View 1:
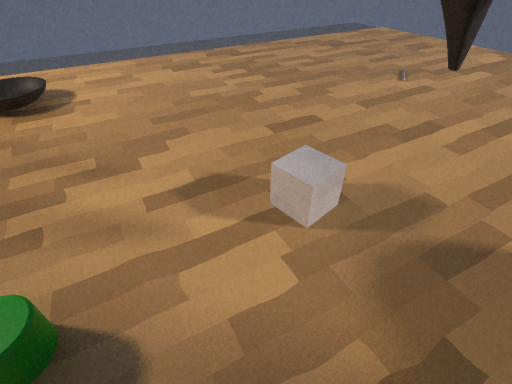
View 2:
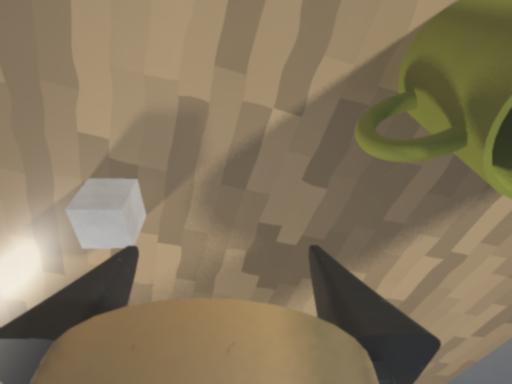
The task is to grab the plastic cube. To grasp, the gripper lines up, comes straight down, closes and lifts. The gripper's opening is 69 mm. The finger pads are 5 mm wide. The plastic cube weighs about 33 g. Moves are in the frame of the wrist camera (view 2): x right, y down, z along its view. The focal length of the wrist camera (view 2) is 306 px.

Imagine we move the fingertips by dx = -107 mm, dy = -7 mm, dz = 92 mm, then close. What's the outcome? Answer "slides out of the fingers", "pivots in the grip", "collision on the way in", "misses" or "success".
collision on the way in

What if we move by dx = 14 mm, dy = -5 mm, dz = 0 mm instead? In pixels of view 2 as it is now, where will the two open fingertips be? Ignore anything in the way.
(173, 236) and (342, 236)

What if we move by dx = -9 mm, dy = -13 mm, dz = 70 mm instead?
(166, 208) and (275, 208)
